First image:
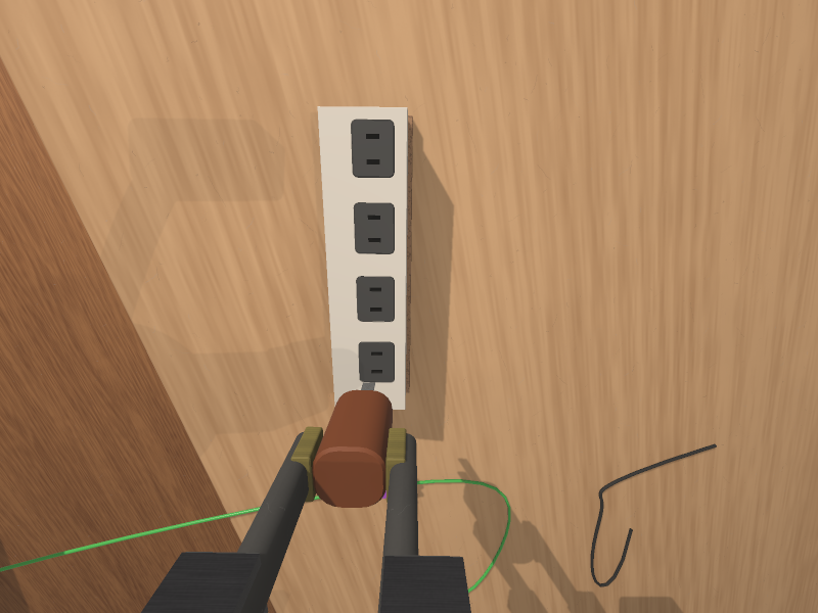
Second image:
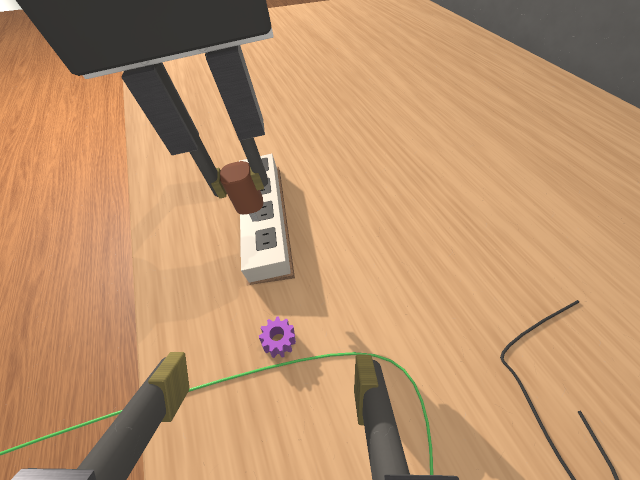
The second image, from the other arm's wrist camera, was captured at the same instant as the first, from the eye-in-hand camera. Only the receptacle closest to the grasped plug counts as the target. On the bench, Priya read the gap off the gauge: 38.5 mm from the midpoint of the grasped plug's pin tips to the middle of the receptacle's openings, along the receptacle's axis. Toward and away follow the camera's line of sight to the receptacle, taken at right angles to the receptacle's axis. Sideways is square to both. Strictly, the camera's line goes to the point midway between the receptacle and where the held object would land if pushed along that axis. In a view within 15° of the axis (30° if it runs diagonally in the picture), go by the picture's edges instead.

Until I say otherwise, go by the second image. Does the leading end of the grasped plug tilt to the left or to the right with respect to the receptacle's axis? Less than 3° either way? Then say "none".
none

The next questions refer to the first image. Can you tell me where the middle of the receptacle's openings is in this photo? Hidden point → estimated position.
[376, 362]

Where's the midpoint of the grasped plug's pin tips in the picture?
[369, 394]

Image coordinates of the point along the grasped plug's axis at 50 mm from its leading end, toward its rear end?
[353, 462]

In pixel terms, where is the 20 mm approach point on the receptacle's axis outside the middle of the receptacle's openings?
[373, 377]

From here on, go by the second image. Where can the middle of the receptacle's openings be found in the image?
[265, 238]

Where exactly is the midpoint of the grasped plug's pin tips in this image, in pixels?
[255, 216]

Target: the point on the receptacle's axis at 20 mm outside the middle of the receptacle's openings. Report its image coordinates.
[260, 227]

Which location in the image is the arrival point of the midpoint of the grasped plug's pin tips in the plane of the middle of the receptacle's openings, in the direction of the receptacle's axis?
[265, 238]

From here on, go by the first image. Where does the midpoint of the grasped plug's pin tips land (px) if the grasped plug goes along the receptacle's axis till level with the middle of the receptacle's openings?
[376, 362]
